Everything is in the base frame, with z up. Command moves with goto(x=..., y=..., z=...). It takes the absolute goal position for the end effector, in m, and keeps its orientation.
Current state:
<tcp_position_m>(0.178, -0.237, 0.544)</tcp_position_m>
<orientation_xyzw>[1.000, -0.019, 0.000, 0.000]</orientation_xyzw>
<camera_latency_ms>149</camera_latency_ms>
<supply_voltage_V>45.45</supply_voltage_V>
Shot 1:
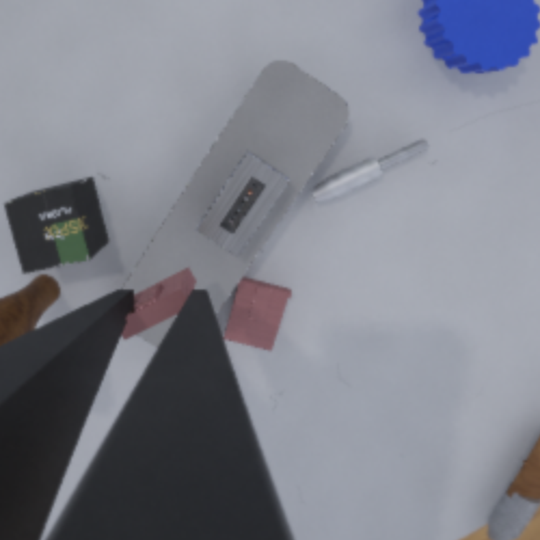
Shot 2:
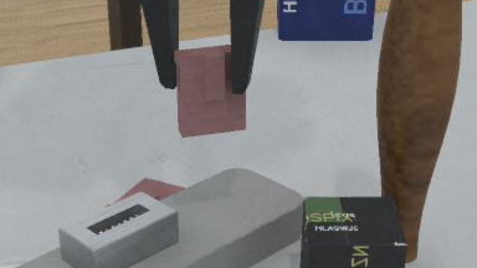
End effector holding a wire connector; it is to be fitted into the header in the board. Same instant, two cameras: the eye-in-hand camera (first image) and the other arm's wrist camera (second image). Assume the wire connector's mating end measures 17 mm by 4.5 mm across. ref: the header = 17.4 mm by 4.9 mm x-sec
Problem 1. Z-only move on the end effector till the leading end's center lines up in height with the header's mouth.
goto(x=0.178, y=-0.237, z=0.526)
